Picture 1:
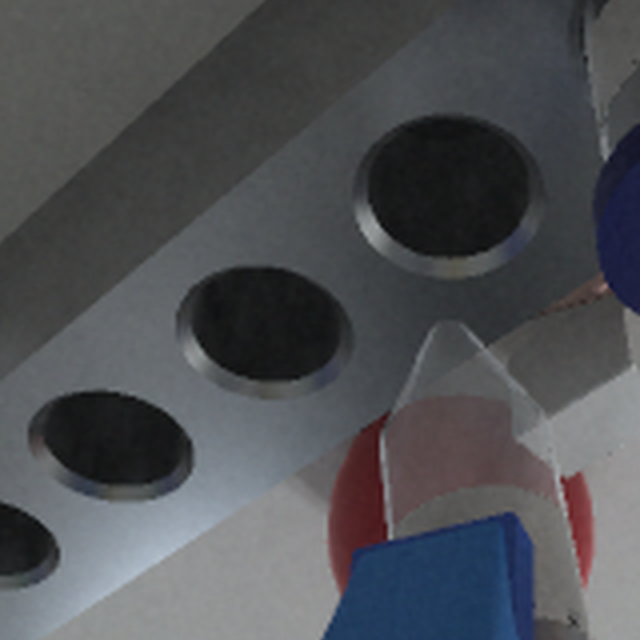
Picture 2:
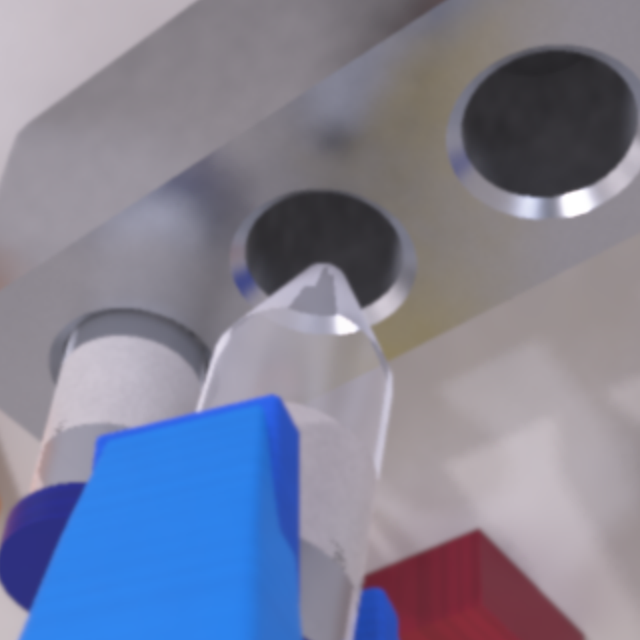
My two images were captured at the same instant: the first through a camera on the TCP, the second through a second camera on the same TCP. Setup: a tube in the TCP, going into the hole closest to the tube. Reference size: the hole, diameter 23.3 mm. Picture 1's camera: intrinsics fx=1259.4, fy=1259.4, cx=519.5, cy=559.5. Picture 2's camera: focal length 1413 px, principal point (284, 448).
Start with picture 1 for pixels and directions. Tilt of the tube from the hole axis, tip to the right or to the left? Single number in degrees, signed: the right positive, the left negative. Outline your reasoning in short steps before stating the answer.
Tip at (448, 335)
30 mm back along its center line: (474, 501)
If it were straight, that would be at (452, 494)
The difference has a component of 21.8 px to the right
At about 7.94 px/mm, that's 21.8 / 7.94 = 2.7 mm
Its tail end leans asin(2.7 / 30) = 5° that way, so its tip points to the left
So: -5

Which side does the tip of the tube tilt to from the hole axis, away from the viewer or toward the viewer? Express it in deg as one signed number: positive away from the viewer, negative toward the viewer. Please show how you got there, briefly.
Tip at (448, 335)
30 mm back along its center line: (474, 501)
If it were straight, that would be at (452, 494)
The difference has a component of 8.3 px away from the viewer
At about 5.29 px/mm, that's 8.3 / 5.29 = 1.6 mm
Its tail end leans asin(1.6 / 30) = 3° that way, so its tip points toward the viewer
So: -3

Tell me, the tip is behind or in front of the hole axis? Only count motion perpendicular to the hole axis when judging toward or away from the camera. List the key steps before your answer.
Picture 1: tip at (448, 335), hole at (449, 200)
Picture 2: tip at (324, 280), hole at (322, 265)
Let g be the gap along the axis, d the offset away from picture 1's camera, and s the offset to the right in picture 1
s ≈ -0.5 mm
In picture 1 it looks 18.1 mm out along the axis: 0.58 g + 0.82 d = 18.1
In picture 2 it looks 2.1 mm out along the axis: 0.64 g - 0.77 d + 0.01 s = 2.1
Solving: g = 16.1 mm, d = 10.7 mm
So: behind
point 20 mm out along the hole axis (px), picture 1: (451, 291)
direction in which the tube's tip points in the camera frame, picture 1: [-0.14, -0.80, 0.58]
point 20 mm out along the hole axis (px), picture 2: (315, 359)
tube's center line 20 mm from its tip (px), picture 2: (301, 378)
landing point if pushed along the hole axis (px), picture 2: (330, 206)
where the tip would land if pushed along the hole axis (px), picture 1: (447, 262)

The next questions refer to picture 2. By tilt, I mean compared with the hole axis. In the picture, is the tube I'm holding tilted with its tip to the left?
No

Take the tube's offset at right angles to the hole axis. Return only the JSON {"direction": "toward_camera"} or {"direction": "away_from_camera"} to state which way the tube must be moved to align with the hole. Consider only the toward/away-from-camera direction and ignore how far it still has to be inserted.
{"direction": "away_from_camera"}

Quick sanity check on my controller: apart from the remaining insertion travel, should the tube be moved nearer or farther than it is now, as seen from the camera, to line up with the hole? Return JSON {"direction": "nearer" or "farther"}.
{"direction": "farther"}

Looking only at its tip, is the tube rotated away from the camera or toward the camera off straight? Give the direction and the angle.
Away from the camera, 3°
